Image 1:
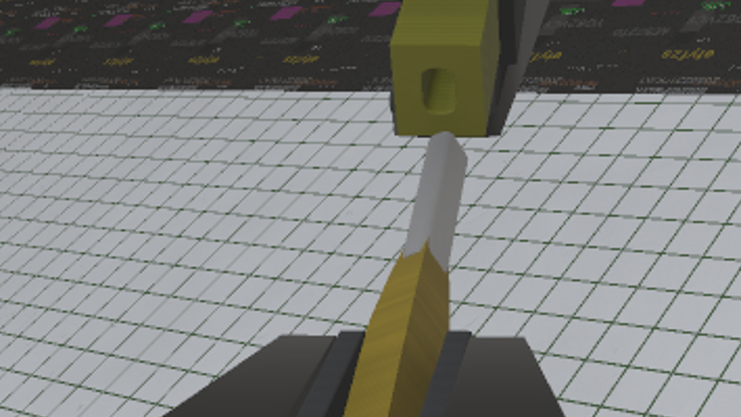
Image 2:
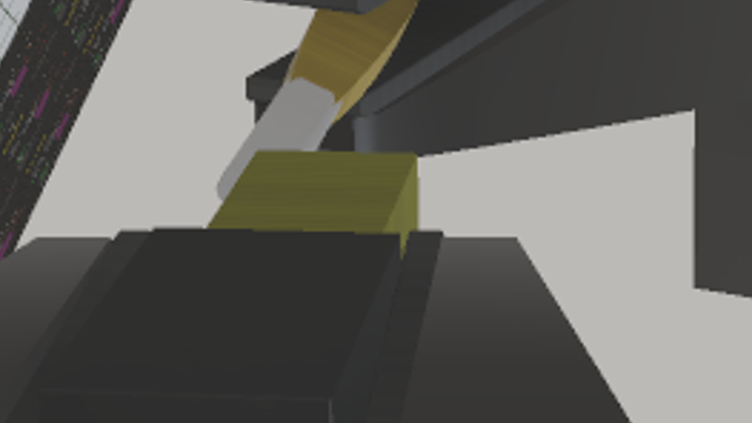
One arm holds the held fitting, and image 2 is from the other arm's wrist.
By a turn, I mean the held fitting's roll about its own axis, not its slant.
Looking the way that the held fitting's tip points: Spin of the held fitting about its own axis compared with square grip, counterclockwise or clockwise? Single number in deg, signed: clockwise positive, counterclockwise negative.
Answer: -26.2
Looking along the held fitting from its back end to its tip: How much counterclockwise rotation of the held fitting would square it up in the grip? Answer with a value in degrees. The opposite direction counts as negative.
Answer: -26.2
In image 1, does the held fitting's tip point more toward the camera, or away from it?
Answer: away
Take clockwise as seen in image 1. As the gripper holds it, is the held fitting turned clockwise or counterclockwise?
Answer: counterclockwise
